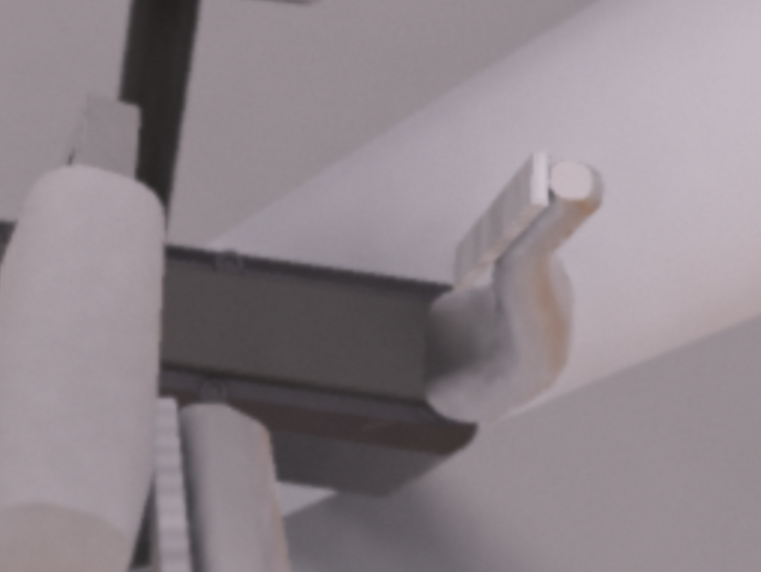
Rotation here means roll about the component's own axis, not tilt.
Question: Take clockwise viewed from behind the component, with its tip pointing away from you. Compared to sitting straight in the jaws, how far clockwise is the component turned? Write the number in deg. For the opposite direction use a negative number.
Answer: 17
